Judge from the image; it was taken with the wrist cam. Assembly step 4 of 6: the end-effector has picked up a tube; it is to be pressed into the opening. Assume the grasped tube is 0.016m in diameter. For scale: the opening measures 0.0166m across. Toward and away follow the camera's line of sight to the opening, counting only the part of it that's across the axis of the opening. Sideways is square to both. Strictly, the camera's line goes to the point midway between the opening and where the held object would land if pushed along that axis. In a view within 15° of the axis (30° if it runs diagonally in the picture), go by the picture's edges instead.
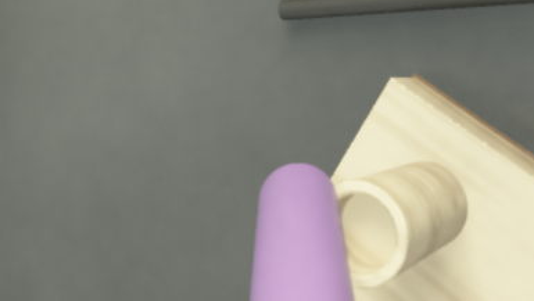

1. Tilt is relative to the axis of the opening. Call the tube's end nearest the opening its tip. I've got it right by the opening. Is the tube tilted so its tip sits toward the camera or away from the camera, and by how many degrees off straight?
Tip away from the camera, 20.8°

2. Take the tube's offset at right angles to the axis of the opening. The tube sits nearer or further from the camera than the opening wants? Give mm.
Further, 2 mm.

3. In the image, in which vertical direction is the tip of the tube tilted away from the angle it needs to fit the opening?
Up

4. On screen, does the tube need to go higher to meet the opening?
No
